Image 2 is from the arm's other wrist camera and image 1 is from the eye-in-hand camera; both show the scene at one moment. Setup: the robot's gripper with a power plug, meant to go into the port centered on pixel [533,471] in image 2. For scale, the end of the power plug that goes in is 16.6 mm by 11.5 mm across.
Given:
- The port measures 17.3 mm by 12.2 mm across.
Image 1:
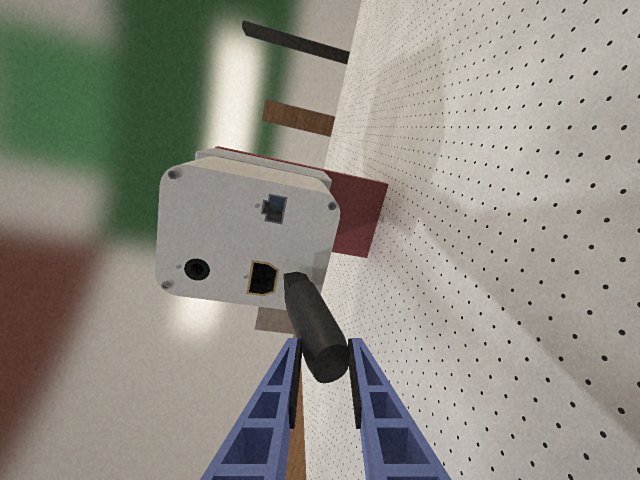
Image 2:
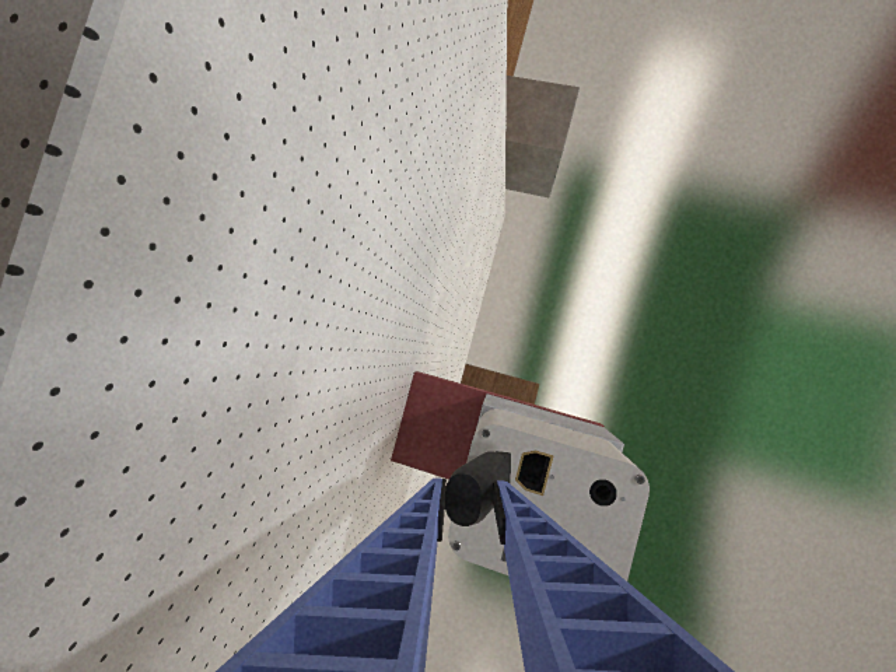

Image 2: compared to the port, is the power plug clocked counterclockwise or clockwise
counterclockwise
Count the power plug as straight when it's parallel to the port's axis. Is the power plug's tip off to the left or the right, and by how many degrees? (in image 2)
The right, 12.7°
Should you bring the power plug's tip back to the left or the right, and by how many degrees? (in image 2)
The left, 12.7°
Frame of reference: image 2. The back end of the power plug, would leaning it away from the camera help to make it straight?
Yes
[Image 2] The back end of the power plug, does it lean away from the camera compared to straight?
No
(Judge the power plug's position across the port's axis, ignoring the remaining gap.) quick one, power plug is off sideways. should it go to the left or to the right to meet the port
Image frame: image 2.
to the right
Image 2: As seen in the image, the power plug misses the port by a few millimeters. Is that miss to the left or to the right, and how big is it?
To the left, 16 mm
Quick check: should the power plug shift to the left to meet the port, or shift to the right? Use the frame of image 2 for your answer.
It should shift to the right.
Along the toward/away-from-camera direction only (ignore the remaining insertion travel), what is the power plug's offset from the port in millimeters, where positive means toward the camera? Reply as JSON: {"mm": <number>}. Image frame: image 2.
{"mm": 3}
